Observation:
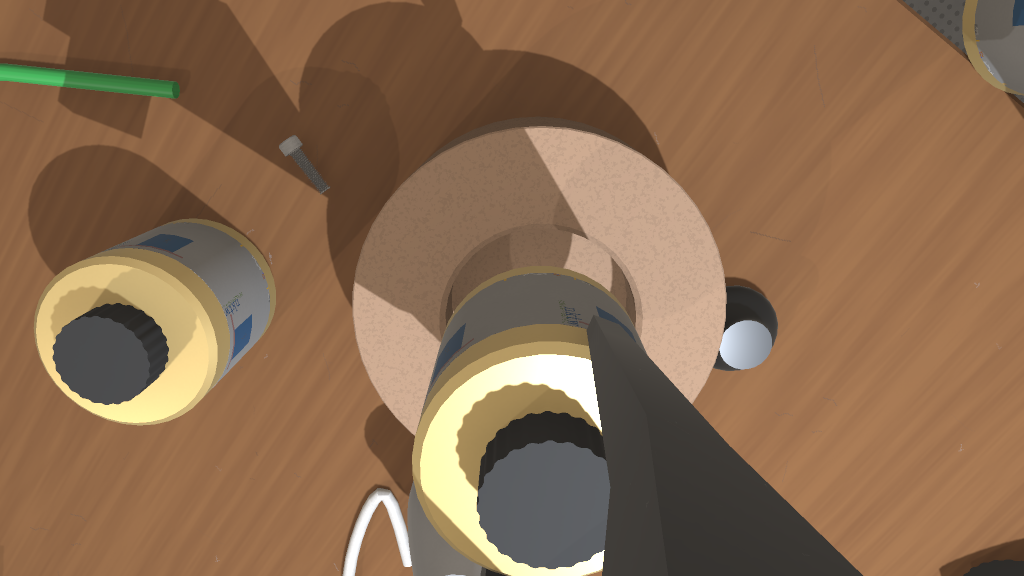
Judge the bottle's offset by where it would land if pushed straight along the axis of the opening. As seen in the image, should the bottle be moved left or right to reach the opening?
Right
